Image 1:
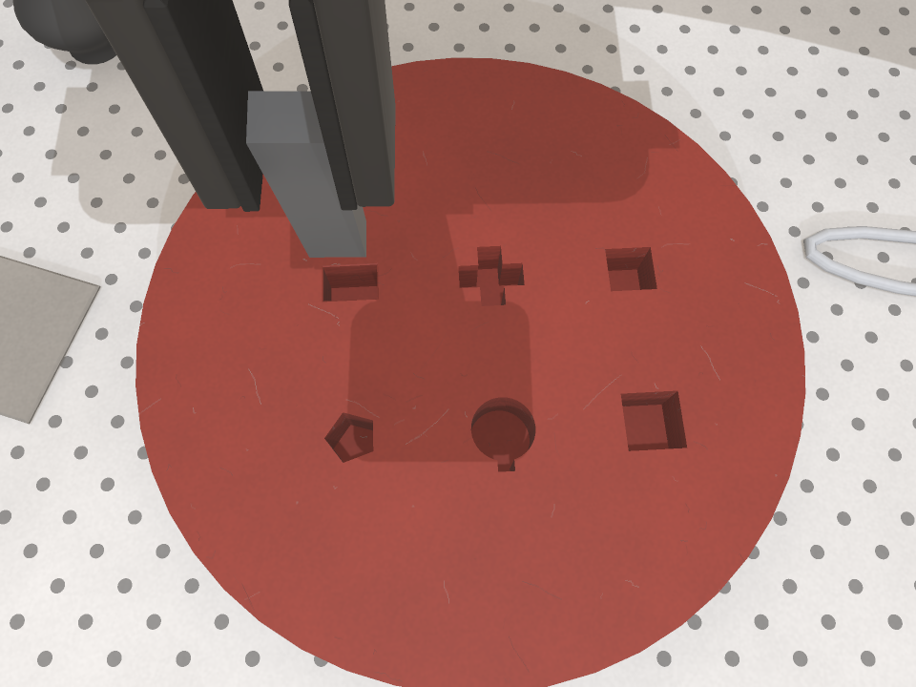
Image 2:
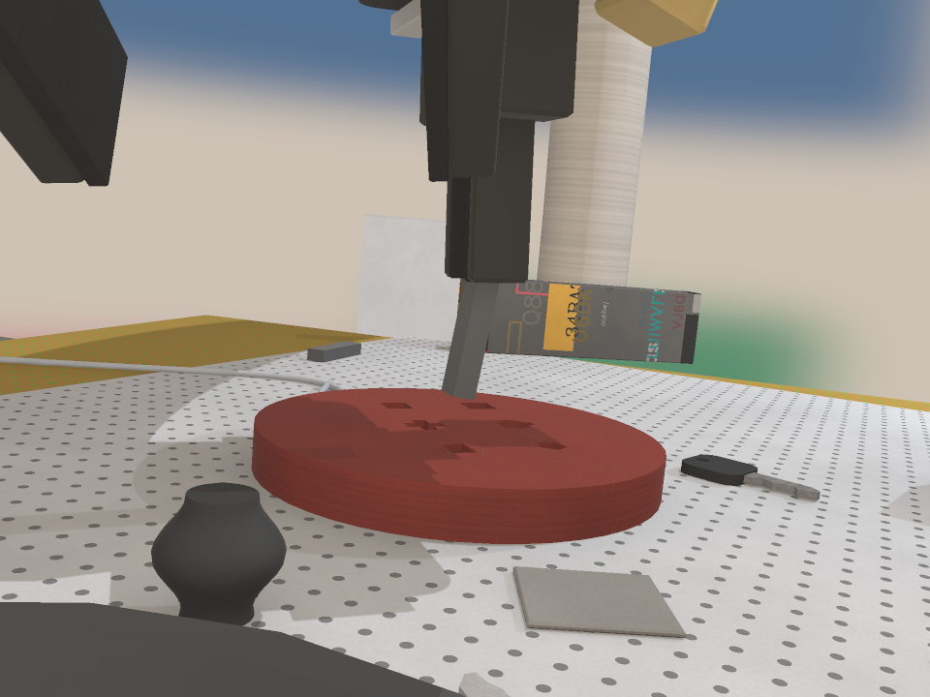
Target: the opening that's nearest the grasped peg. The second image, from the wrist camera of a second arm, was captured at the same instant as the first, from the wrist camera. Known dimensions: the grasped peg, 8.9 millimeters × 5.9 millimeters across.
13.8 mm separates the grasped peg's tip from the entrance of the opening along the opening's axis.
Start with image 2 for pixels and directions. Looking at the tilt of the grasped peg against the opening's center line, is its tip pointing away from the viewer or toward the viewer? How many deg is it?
toward, 4°

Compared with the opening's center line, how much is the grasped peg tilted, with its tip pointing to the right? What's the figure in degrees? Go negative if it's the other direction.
-7

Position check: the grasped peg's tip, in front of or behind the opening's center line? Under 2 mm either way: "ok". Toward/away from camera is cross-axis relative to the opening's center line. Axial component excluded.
ok

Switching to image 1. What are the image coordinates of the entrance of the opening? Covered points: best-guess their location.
(350, 282)

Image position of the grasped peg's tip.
(338, 239)

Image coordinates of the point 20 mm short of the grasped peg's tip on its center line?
(318, 188)

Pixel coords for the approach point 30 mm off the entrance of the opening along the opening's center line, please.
(320, 192)

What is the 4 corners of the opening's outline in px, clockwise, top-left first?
(322, 266), (376, 264), (377, 298), (322, 300)

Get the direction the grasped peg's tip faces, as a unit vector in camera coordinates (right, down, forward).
[-0.04, 0.19, 0.98]

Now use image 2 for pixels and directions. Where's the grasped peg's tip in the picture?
(457, 395)

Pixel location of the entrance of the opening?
(457, 447)

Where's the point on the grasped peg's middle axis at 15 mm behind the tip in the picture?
(469, 337)

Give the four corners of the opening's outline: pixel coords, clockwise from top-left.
(439, 443), (462, 442), (476, 452), (453, 452)

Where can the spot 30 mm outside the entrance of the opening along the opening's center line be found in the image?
(467, 332)

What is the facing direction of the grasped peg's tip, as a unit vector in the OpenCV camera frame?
[-0.21, 0.98, 0.06]

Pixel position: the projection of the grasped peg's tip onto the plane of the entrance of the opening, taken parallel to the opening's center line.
(453, 447)

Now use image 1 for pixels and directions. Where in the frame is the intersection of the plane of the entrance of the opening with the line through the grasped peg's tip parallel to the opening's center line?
(349, 275)
